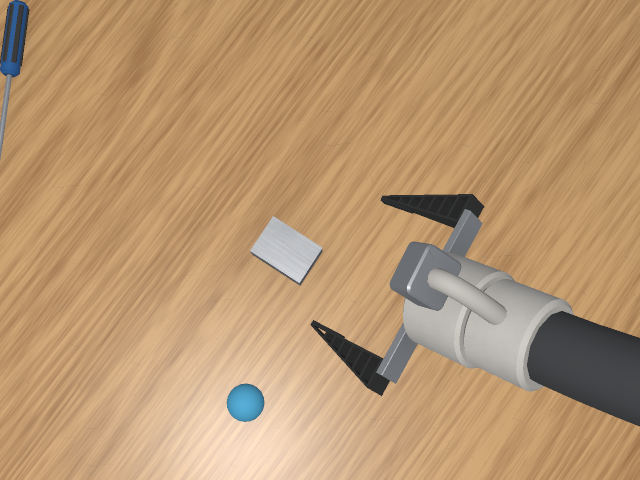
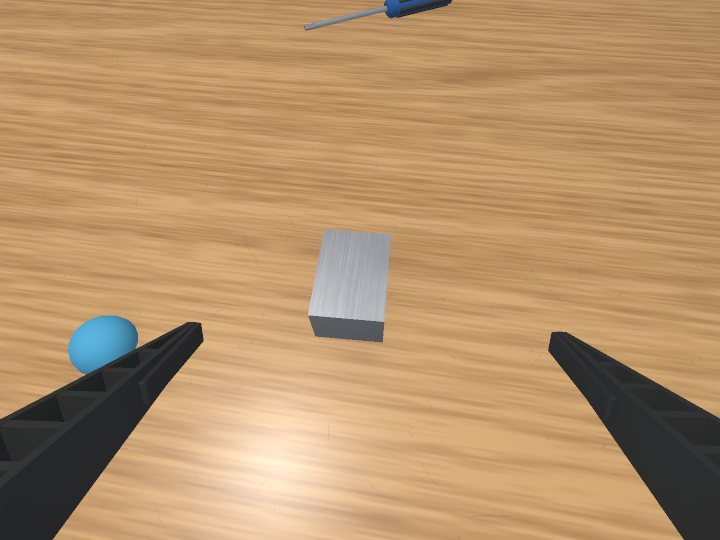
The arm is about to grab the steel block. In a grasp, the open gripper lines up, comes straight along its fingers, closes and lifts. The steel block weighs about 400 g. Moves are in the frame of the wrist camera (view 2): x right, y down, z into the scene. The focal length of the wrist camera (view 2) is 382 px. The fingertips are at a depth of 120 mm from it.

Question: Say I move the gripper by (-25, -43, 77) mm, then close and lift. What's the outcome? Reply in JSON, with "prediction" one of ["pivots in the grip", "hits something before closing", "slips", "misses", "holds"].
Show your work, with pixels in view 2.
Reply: Open fingertips: (214, 225) and (424, 229)
Their height above the table: 36 mm
Way in: clear.
Between the pads: nothing. They close 7 mm to the side of it.
Answer: {"prediction": "misses"}

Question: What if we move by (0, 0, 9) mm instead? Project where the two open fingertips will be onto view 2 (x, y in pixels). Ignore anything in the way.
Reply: (213, 327) and (536, 336)

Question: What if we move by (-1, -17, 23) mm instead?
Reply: (225, 277) and (516, 283)

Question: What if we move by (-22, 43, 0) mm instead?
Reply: (133, 465) and (477, 479)
